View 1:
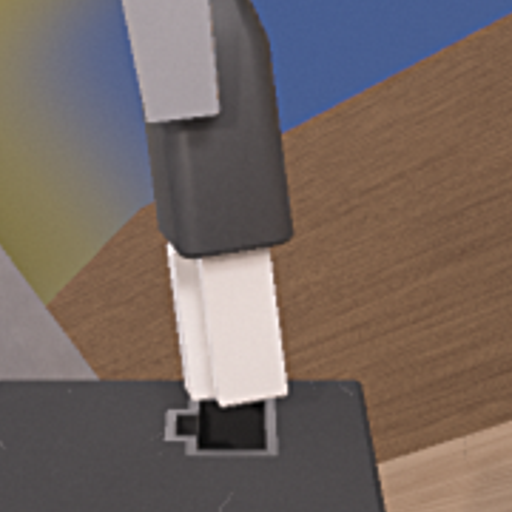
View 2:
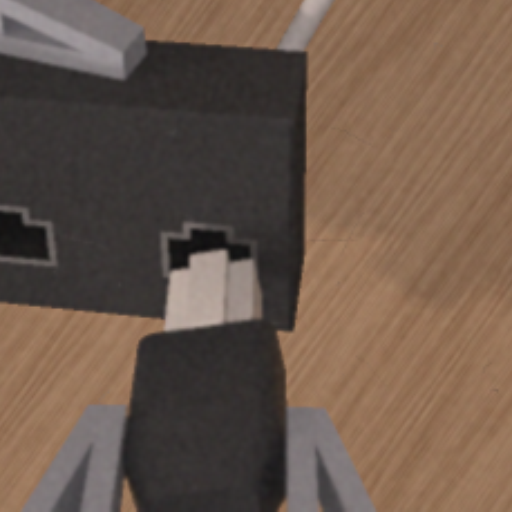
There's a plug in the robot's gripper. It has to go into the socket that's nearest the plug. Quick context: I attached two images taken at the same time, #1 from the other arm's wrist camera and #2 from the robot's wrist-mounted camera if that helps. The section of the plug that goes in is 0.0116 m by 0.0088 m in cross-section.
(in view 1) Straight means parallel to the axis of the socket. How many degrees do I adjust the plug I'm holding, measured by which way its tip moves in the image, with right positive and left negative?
-6.9°
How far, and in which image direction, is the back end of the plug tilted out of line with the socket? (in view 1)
6.9° to the left
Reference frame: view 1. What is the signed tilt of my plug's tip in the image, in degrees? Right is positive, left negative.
6.9°
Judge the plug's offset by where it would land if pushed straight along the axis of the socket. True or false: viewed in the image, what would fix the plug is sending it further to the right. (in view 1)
False
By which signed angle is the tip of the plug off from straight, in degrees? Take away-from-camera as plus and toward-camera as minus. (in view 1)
-7.2°
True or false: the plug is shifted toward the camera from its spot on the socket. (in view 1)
False
